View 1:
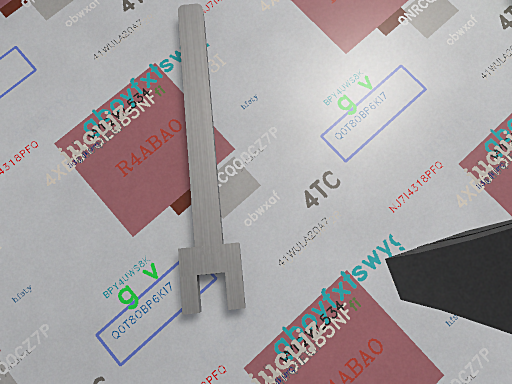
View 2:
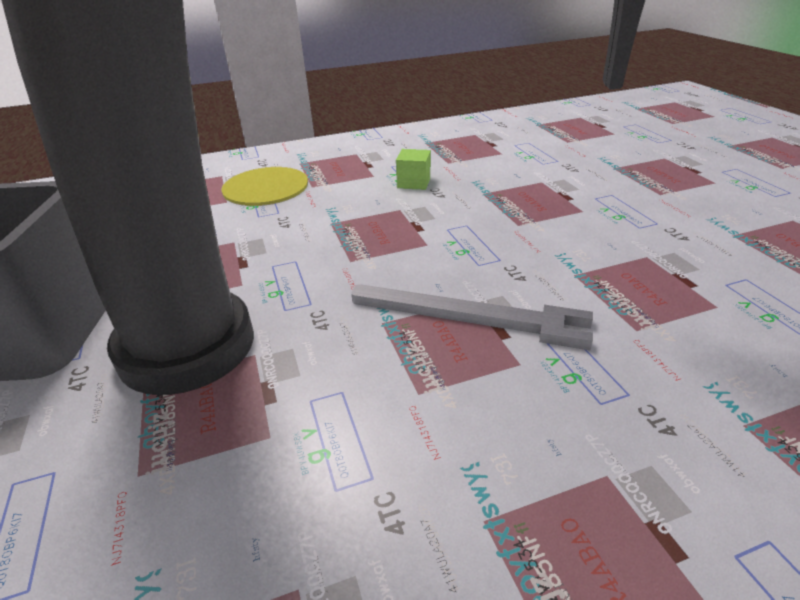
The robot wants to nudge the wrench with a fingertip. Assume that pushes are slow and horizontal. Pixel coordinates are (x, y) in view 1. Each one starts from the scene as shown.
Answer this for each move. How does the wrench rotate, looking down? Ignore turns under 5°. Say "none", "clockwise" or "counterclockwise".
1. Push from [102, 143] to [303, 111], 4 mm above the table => clockwise
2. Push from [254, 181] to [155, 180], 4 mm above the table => clockwise
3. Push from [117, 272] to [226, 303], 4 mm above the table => counterclockwise
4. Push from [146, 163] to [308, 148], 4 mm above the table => clockwise
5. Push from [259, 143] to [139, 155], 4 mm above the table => counterclockwise
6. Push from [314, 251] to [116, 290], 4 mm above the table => clockwise
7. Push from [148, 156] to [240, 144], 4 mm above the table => clockwise
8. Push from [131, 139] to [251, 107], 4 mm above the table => clockwise
